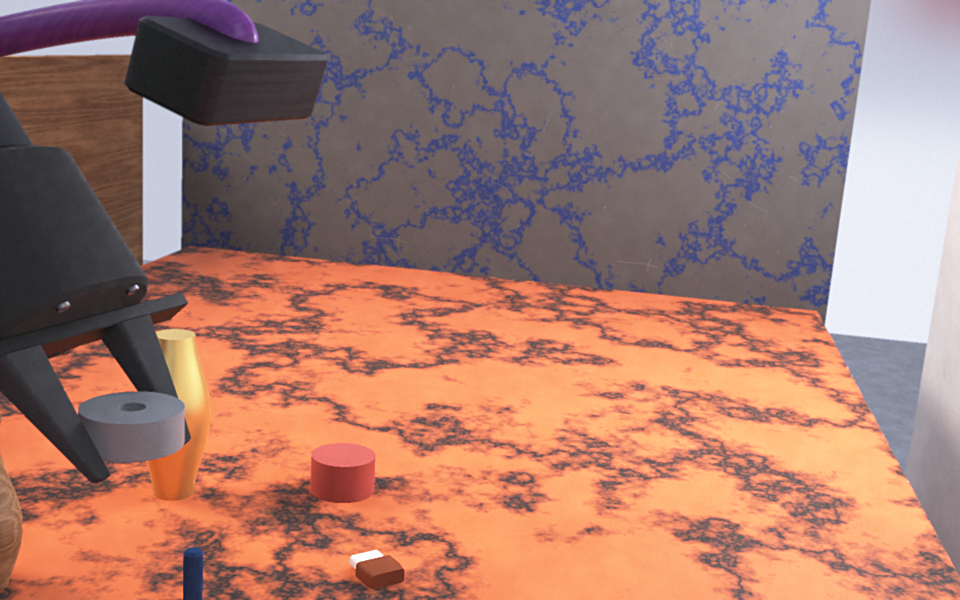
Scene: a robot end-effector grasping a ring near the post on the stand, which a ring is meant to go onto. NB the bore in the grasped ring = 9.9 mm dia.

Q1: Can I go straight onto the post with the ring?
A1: No. Shift the ring 23 mm to the right and 30 mm further from the camera. Then push it straight on.
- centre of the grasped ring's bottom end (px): x=132, y=444
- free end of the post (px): x=193, y=550
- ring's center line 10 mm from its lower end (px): x=132, y=418
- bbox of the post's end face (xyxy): [186, 547, 200, 553]
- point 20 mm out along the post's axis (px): x=193, y=504
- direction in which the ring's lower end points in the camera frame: [-0.07, 0.98, 0.21]
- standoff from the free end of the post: 59 mm
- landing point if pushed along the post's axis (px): x=132, y=590
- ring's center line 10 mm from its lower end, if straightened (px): x=131, y=418
